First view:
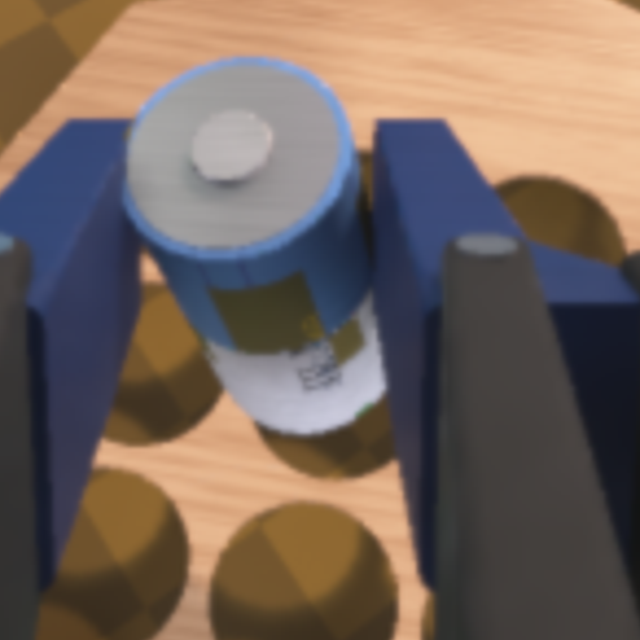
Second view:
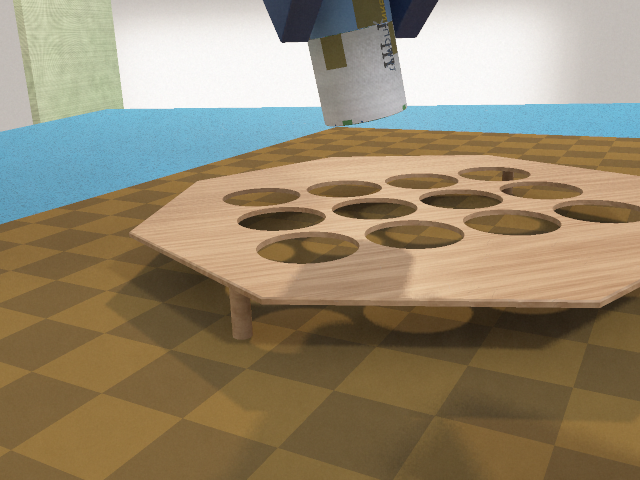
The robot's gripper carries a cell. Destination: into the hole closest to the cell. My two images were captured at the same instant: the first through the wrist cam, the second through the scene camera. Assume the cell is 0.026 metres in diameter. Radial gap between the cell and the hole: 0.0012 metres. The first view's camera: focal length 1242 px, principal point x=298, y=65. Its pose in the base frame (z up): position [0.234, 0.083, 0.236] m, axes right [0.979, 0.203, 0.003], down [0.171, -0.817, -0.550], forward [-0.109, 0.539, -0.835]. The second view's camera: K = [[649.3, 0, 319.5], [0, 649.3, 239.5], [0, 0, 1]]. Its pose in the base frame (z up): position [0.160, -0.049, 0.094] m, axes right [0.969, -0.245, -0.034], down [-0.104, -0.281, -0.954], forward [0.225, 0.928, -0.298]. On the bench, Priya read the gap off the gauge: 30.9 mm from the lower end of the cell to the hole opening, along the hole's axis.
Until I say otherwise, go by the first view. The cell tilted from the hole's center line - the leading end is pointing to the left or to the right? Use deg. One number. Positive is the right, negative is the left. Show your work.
Leading end at x=308, y=342
50 mm back along its center line: x=232, y=151
If it were straight, that would be at x=312, y=171
The difference has a component of 82.8 px to the left
At about 9.36 px/mm, that's 82.8 / 9.36 = 8.8 mm
Its top leans asin(8.8 / 50) = 10° that way, so its leading end points to the right
Final answer: 10
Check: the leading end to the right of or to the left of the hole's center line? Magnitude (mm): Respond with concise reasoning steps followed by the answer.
Leading end at x=308, y=342, hole at x=335, y=391
Gap along the axis ≈ 30.9 mm
Pushed straight in, it lands at x=306, y=412
Its miss has a component of 28.1 px to the left
Scale that way ≈ 6.22 px/mm
Offset = 28.1 / 6.22 = 4.5 mm
Final answer: Left, 4.5 mm
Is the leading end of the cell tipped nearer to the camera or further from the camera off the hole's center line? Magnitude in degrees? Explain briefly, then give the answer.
Leading end at x=308, y=342
50 mm back along its center line: x=232, y=151
If it were straight, that would be at x=312, y=171
The difference has a component of 18.4 px further from the camera
At about 8.24 px/mm, that's 18.4 / 8.24 = 2.2 mm
Its top leans asin(2.2 / 50) = 3° that way, so its leading end points nearer to the camera
Final answer: Nearer, 3°
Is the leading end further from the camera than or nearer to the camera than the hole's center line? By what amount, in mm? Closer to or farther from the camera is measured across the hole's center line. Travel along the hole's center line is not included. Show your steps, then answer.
The first view: leading end at x=308, y=342, hole at x=335, y=391
The second view: leading end at x=365, y=116, hole at x=374, y=207
Let g be the gap along the axis, d the offset away from the first view's camera, and s the offset to the right in the first view
s ≈ -4.5 mm
In the first view it looks 6.2 mm out along the axis: 0.32 g + 0.95 d + 0.03 s = 6.2
In the second view it looks 28.5 mm out along the axis: 0.97 g + 0.23 d + 0.11 s = 28.5
Solving: g = 30.8 mm, d = -3.7 mm
Final answer: Nearer, 3.7 mm
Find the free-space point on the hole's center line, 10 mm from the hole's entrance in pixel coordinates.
x=337, y=370
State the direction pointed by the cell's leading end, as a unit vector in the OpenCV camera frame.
[0.17, 0.59, 0.79]
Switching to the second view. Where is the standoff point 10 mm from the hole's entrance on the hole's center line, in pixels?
x=374, y=178
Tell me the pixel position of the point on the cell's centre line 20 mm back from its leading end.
x=353, y=50
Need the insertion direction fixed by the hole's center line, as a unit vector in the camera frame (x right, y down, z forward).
[0.03, 0.95, 0.30]
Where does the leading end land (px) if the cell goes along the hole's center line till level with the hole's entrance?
x=367, y=212
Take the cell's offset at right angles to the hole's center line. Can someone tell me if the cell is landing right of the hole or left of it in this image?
It's landing left of it.
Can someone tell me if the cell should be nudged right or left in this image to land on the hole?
It should be nudged right.
